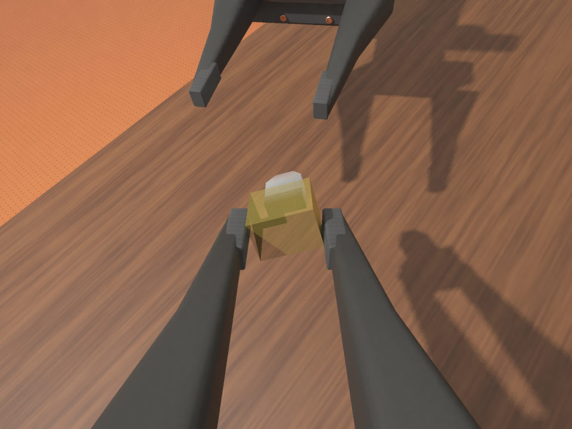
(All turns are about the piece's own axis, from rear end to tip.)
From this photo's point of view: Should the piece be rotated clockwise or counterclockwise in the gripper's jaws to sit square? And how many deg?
Clockwise, 17°
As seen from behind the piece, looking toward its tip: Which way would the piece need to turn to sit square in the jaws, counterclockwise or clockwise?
Clockwise
